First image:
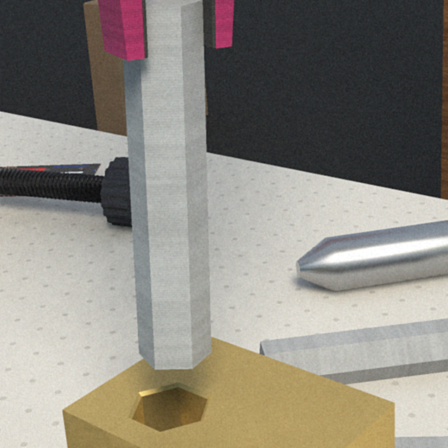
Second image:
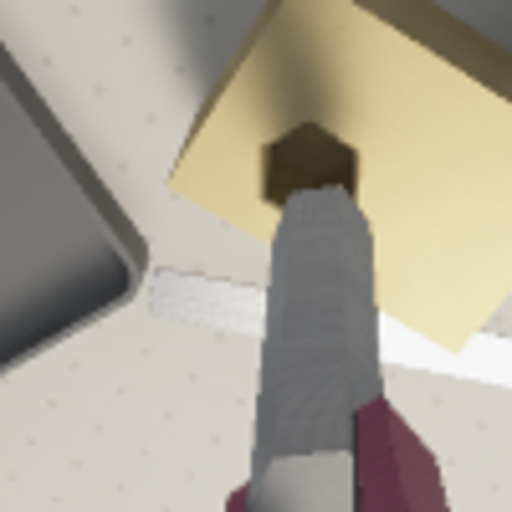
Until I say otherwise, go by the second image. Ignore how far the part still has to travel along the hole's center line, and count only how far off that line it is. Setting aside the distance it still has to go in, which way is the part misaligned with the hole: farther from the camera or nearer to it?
Farther

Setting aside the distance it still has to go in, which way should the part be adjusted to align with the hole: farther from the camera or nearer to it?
Nearer

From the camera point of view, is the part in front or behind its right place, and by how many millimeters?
Behind, 3.2 mm

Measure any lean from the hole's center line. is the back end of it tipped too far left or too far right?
right

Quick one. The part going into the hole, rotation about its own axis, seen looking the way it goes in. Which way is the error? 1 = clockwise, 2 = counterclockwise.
1

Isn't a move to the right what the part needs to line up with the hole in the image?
No

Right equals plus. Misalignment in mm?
4.3 mm
